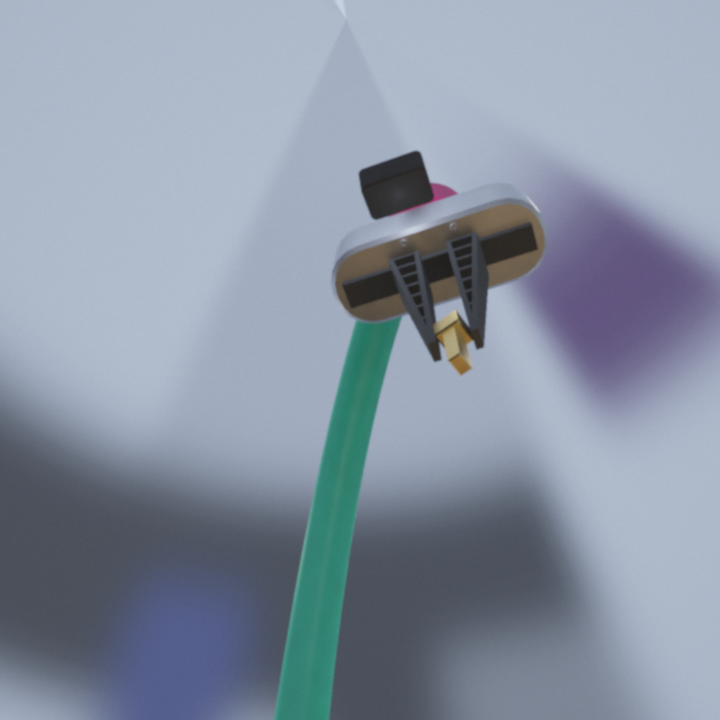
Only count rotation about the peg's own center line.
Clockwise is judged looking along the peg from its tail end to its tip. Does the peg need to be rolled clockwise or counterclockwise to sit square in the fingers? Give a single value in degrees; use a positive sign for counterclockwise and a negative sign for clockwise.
19
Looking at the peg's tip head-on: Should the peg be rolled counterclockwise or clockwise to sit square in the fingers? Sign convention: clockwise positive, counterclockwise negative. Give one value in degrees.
19
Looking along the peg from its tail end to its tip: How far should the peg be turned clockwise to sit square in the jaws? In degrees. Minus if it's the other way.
-19
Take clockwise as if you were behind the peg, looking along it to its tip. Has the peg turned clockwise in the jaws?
yes
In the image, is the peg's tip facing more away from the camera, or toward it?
toward
